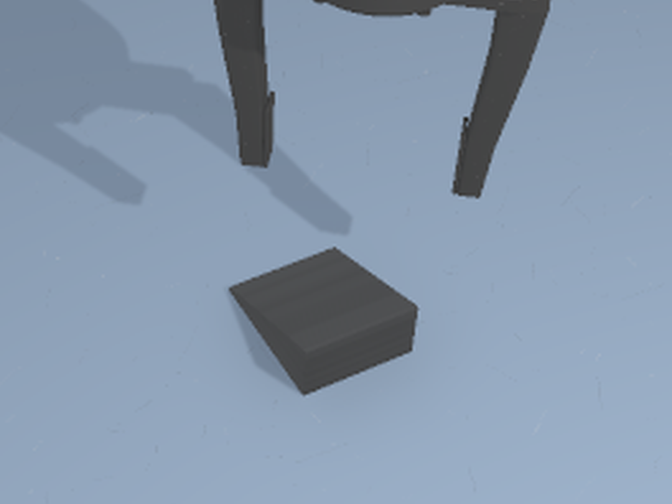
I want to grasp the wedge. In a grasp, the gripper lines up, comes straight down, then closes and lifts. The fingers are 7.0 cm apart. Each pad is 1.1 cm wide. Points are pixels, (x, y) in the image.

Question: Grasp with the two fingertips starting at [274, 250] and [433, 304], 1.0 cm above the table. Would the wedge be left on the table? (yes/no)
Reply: yes
